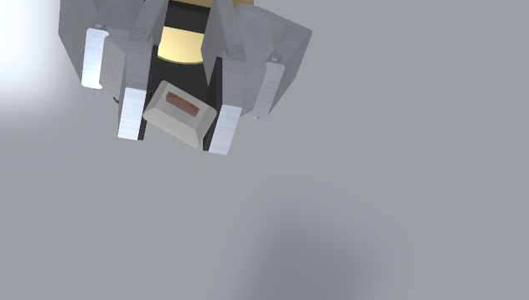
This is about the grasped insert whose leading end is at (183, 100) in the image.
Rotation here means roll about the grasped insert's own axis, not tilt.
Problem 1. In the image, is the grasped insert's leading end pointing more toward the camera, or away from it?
Toward
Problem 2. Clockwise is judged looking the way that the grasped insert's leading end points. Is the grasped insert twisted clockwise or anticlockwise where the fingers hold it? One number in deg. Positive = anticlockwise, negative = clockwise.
+20
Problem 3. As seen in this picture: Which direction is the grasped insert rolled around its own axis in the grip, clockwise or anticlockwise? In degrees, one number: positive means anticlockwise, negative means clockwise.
-20
